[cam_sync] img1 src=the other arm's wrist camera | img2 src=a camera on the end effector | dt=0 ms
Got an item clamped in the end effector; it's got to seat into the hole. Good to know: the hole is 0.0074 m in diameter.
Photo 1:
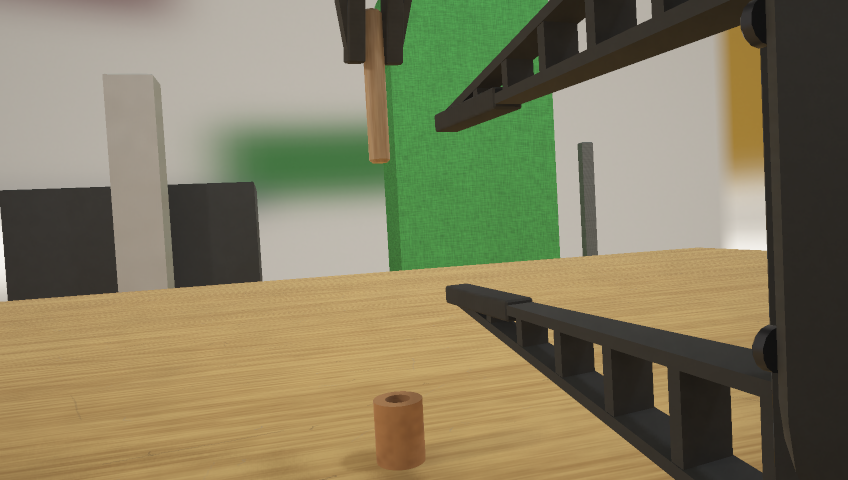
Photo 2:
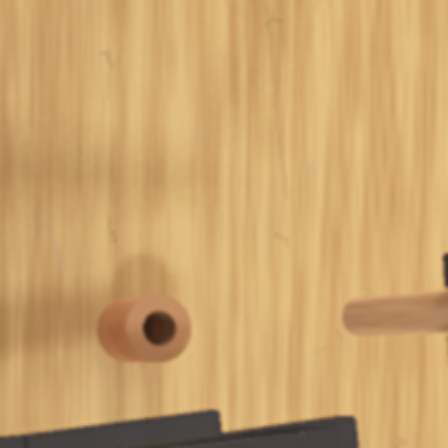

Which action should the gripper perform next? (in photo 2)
Move the item 5.9 mm toward the viewer. Then push it straight in.

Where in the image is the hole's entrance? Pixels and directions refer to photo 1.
(397, 398)

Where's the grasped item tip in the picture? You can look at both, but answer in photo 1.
(379, 162)

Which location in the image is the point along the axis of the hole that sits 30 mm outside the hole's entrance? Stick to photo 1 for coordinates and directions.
(391, 294)

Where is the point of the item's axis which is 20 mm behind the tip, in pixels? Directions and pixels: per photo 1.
(375, 93)

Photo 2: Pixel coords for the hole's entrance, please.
(159, 328)

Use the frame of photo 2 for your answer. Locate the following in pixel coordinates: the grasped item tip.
(356, 317)

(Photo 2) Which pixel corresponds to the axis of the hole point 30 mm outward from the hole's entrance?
(221, 324)

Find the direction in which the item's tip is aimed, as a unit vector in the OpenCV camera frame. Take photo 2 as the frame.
[-0.56, -0.01, 0.83]

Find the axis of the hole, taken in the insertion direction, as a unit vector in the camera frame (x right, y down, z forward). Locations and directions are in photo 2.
[-0.56, -0.01, 0.83]

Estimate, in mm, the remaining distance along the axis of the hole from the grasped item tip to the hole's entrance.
68.2 mm

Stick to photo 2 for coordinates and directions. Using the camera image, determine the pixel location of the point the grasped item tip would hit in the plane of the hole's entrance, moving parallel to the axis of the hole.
(186, 328)

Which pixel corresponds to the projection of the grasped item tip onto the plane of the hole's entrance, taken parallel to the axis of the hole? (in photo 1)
(393, 393)
